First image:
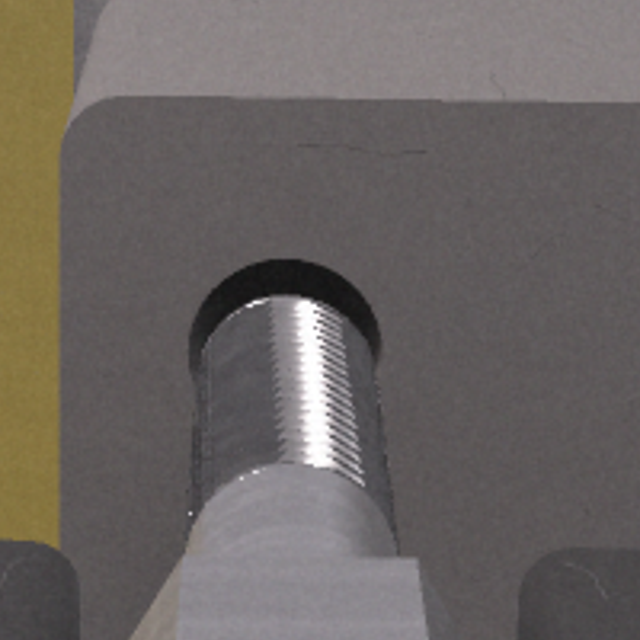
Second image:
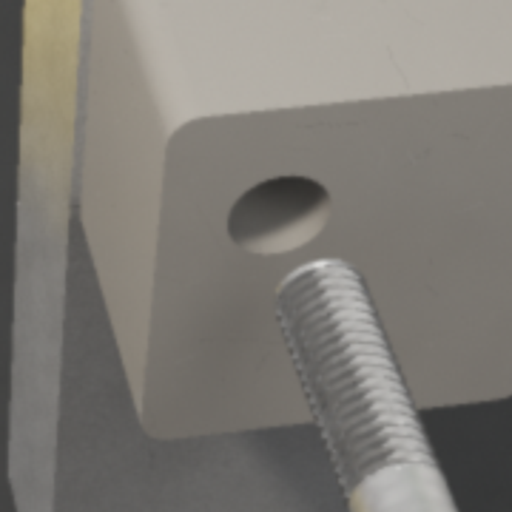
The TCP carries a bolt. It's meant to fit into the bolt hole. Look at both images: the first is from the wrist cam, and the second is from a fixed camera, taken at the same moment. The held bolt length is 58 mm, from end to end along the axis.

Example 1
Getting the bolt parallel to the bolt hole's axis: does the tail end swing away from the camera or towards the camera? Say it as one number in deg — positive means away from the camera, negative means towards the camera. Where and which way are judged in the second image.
+1
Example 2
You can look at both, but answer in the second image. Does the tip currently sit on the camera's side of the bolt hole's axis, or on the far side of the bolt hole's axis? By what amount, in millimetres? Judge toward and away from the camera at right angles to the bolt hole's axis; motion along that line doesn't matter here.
Camera's side, 3.0 mm
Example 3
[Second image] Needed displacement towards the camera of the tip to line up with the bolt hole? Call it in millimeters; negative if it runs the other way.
-3.0
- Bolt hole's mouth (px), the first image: (285, 352)
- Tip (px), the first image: (286, 379)
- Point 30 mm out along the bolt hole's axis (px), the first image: (287, 532)
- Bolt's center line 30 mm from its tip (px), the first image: (291, 576)
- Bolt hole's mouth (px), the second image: (279, 215)
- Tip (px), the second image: (318, 291)
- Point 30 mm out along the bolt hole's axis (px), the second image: (353, 418)
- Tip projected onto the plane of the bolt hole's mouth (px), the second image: (281, 193)
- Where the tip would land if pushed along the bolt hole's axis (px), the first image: (285, 300)
